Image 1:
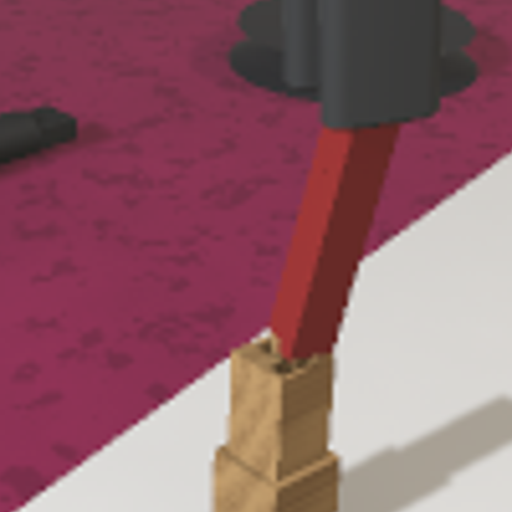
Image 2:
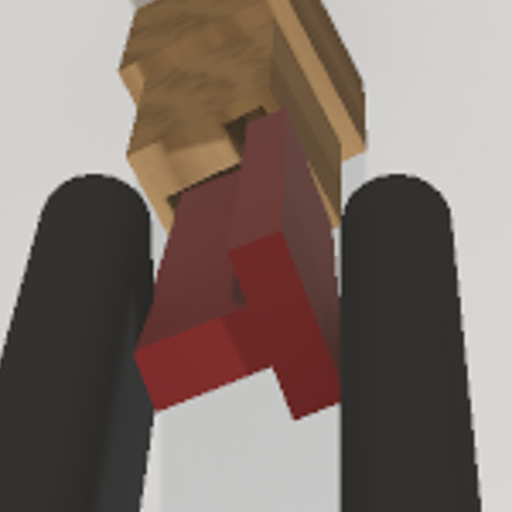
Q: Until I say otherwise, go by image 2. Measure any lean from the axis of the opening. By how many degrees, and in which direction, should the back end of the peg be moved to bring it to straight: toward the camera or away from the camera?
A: 11°, away from the camera

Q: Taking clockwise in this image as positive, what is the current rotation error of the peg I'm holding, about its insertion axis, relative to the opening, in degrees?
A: +5°

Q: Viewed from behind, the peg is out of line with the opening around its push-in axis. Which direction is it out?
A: Clockwise

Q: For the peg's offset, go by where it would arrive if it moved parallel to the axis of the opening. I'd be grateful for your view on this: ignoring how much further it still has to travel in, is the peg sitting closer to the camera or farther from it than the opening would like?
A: closer

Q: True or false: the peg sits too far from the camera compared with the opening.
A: False

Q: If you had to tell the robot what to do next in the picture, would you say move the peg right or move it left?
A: I'd say move it left.
